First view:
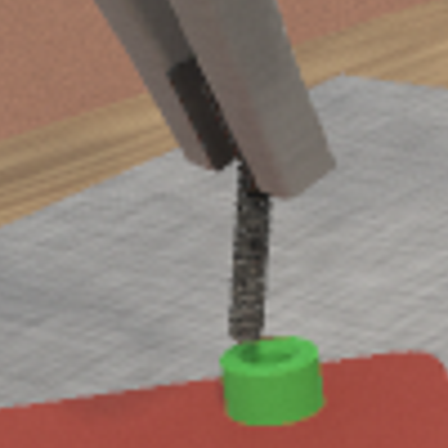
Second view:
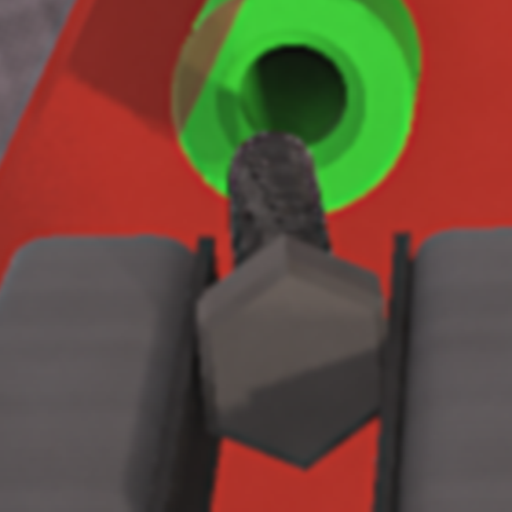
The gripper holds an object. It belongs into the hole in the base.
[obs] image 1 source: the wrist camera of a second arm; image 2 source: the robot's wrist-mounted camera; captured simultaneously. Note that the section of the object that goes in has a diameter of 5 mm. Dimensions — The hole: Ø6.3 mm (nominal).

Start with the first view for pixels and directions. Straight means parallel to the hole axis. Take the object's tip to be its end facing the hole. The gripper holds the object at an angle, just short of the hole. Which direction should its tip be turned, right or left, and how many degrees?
Right, 10 degrees
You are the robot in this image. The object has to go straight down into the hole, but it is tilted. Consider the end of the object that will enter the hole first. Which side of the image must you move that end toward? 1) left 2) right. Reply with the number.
2
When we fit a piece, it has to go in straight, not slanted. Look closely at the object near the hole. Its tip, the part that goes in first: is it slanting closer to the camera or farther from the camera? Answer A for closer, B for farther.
B
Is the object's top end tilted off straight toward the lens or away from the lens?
Toward the lens, 4 degrees.
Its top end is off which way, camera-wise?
Toward the camera.
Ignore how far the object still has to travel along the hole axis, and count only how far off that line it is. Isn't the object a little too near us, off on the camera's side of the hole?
Yes
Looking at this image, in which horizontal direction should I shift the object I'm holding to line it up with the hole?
To the right.
